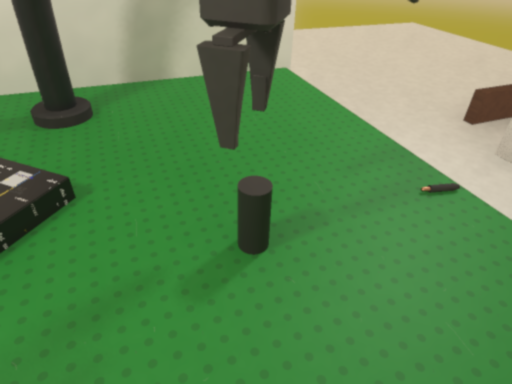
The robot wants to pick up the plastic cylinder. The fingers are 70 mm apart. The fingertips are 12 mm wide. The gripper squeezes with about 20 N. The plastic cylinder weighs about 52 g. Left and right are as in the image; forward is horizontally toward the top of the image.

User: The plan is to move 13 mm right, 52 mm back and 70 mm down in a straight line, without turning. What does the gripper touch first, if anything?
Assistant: The plastic cylinder
